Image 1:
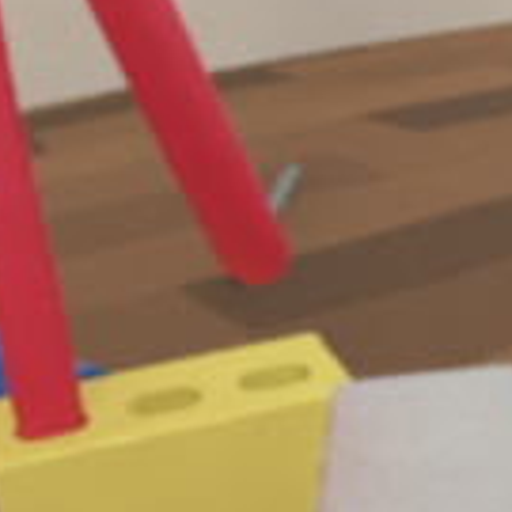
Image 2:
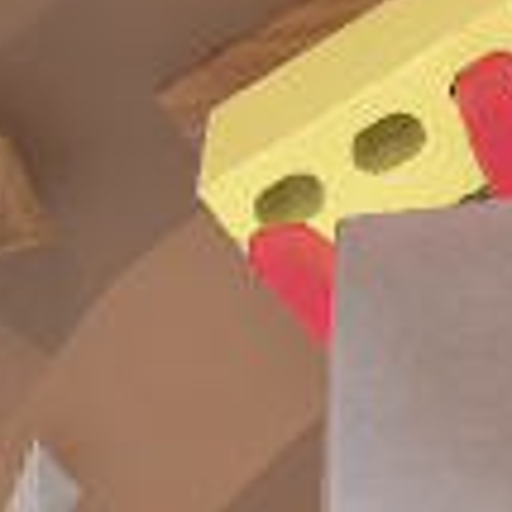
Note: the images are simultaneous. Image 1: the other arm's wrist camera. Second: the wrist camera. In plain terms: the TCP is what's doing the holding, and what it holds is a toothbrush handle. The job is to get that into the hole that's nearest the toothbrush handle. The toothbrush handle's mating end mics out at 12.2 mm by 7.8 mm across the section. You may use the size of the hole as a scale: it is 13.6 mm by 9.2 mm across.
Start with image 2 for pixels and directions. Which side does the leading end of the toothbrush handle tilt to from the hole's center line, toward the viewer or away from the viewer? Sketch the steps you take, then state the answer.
Leading end at (279, 244)
30 mm back along its center line: (318, 280)
If it were straight, that would be at (277, 345)
The difference has a component of 58.8 px toward the viewer
At about 6.13 px/mm, that's 58.8 / 6.13 = 9.6 mm
Its back end leans asin(9.6 / 30) = 19° that way, so its leading end points away from the viewer
=> away

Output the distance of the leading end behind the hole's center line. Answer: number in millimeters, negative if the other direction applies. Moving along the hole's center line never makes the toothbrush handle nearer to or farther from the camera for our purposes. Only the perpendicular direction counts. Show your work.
Image 2: leading end at (279, 244), hole at (289, 202)
Image 1: leading end at (264, 275), hole at (274, 377)
Let g be the gap along the axis, d the offset away from image 2's camera, and s the offset to the right in image 2
s ≈ -1.5 mm
In image 2 it looks 6.7 mm out along the axis: 0.45 g + 0.89 d + 0.01 s = 6.7
In image 1 it looks 17.1 mm out along the axis: 0.91 g + 0.39 d + 0.17 s = 17.1
Solving: g = 20.2 mm, d = -2.7 mm
=> -2.7

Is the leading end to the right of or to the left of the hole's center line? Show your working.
Leading end at (279, 244), hole at (289, 202)
Gap along the axis ≈ 20.3 mm
Pushed straight in, it lands at (281, 188)
Its miss has a component of 8.9 px to the left
Scale that way ≈ 5.81 px/mm
Offset = 8.9 / 5.81 = 1.5 mm
=> left

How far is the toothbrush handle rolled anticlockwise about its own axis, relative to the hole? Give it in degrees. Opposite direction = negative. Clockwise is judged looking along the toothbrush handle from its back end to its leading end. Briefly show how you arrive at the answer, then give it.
Across its leading end, its midline runs from (256, 246) to (302, 241)
Matched to the hole, that would run from (261, 258) to (297, 230)
So it's rolled about 32° clockwise
=> -32

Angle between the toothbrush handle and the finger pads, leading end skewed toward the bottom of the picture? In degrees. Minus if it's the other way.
19
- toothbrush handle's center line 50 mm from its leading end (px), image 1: (138, 18)
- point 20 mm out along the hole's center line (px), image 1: (262, 271)
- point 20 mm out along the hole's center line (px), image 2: (289, 258)
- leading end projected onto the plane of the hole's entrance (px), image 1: (277, 384)
